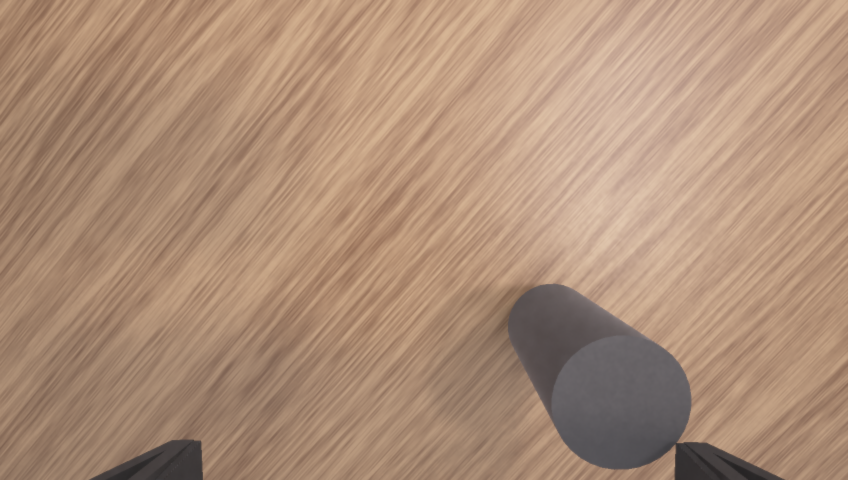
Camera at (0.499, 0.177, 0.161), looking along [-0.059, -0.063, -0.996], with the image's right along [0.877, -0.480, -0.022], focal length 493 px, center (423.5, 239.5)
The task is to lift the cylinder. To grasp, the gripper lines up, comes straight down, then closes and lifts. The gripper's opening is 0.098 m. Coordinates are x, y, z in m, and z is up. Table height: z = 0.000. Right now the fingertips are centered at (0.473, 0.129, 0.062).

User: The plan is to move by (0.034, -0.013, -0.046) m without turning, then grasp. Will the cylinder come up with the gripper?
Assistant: Yes
